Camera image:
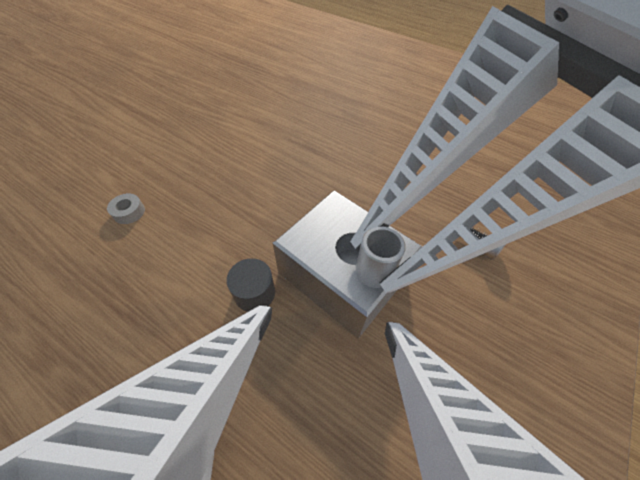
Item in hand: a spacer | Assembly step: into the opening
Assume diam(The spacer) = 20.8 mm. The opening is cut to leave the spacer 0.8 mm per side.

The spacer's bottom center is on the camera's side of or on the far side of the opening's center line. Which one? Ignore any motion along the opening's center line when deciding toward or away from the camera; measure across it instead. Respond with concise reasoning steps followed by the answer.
Bottom at (374, 270), opening at (354, 248)
Gap along the axis ≈ 0.2 mm
Pushed straight in, it lands at (374, 270)
Its miss has a component of 16.5 px towards the camera
Scale that way ≈ 1.52 px/mm
Offset = 16.5 / 1.52 = 10.9 mm
=> Camera's side
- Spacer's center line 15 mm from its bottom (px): (379, 256)
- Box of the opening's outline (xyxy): [335, 232, 374, 265]
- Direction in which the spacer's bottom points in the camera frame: [-0.02, 0.57, 0.82]
